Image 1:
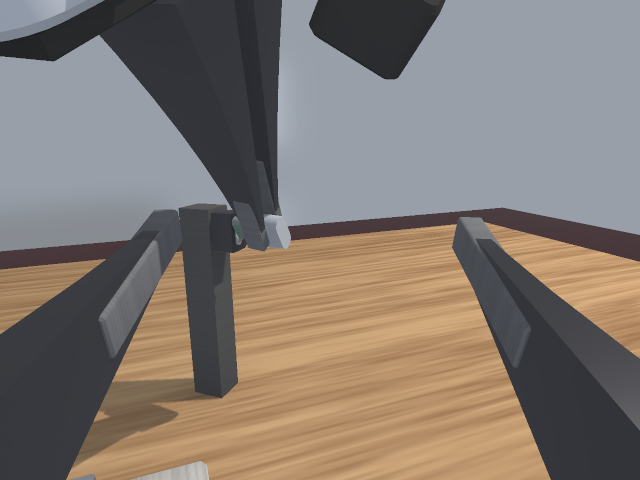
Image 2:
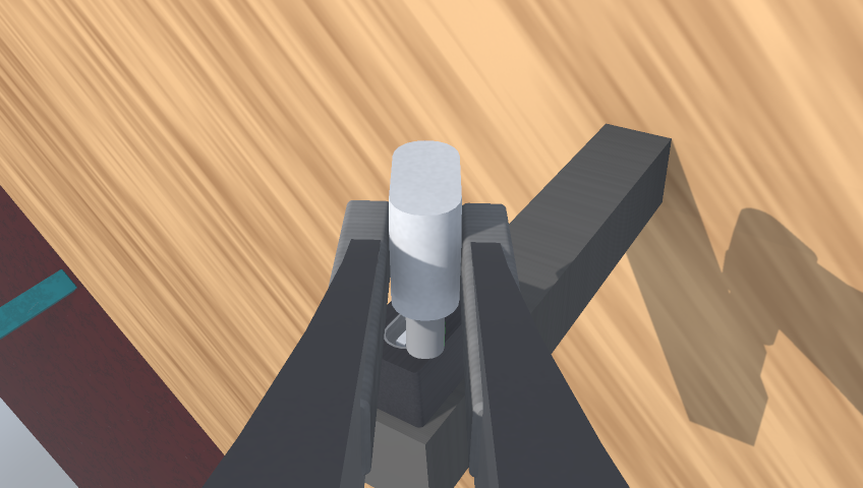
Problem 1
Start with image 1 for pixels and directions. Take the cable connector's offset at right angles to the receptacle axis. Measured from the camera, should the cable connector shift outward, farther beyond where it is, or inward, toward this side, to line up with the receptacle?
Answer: Outward
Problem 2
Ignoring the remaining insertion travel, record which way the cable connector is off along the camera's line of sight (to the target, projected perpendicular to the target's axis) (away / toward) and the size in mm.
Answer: Toward, 4 mm
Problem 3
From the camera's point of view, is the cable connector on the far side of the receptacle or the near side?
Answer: The near side
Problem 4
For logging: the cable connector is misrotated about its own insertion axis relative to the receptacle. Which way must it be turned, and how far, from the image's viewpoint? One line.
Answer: clockwise 33 degrees
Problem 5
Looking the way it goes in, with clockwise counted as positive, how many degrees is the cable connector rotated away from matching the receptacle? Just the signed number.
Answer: -33
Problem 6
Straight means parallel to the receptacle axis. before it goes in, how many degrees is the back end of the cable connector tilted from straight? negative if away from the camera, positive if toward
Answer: +3°
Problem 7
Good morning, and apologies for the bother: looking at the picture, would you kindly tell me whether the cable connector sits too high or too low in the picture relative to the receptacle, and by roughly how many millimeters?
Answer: Too high, by 2 mm
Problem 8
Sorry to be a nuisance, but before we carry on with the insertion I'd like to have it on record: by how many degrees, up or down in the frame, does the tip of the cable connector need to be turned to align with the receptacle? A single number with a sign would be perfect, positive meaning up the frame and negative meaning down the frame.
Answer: -2°
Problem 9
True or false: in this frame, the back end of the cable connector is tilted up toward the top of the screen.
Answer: False
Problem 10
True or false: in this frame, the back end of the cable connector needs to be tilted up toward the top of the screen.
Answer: True
